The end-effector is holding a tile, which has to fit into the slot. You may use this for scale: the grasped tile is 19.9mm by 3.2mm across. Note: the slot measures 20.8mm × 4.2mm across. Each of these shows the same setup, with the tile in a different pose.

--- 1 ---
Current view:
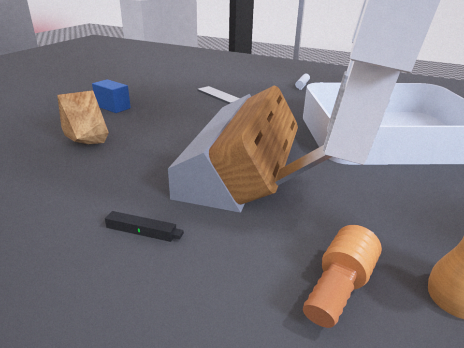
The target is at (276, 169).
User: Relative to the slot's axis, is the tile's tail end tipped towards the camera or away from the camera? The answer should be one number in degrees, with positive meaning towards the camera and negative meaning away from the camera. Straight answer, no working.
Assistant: 2
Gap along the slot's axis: 0.004 m

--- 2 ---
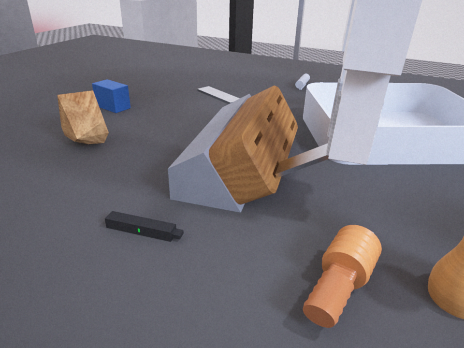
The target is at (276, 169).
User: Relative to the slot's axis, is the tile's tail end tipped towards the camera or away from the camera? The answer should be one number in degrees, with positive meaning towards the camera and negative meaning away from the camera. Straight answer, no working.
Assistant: 0
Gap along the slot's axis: 0.001 m

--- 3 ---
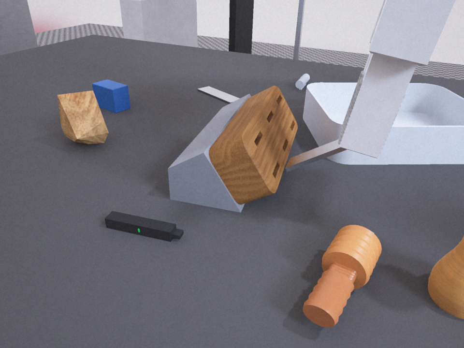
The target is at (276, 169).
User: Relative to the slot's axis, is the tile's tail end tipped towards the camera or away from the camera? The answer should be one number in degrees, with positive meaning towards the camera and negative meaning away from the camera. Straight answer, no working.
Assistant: 0
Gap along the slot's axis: 0.011 m

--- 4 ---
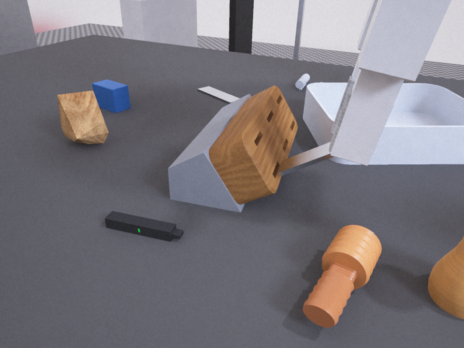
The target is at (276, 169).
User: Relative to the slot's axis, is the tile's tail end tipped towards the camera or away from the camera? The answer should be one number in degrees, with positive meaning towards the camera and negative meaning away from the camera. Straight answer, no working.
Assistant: 0
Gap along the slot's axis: 0.003 m

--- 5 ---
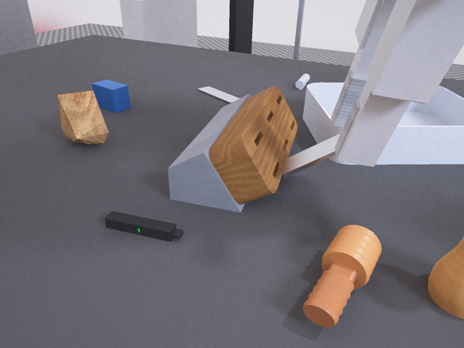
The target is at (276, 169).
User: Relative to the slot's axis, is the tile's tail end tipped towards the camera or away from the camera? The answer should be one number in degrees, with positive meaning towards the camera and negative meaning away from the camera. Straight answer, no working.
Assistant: -10
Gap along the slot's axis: 0.006 m

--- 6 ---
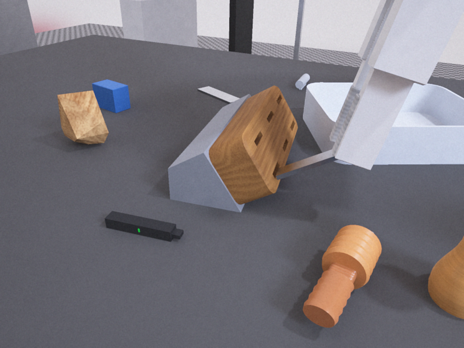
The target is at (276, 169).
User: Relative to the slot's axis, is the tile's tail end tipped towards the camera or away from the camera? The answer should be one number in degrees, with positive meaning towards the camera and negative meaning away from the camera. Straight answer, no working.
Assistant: -9
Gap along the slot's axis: 0.002 m

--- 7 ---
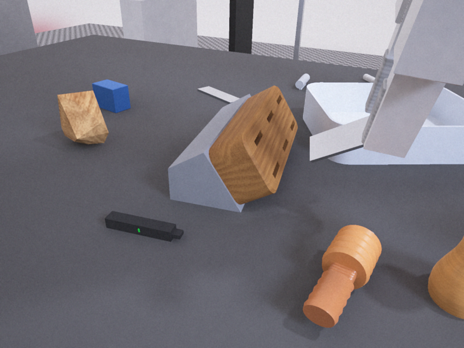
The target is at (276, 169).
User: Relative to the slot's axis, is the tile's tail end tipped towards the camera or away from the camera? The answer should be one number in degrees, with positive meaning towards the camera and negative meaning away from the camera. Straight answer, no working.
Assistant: 11
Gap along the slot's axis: 0.030 m

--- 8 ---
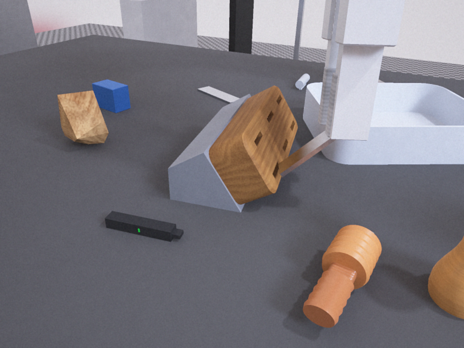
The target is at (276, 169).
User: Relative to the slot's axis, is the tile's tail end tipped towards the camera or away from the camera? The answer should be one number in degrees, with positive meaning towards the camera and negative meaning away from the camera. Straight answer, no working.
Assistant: -10
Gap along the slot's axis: 0.003 m
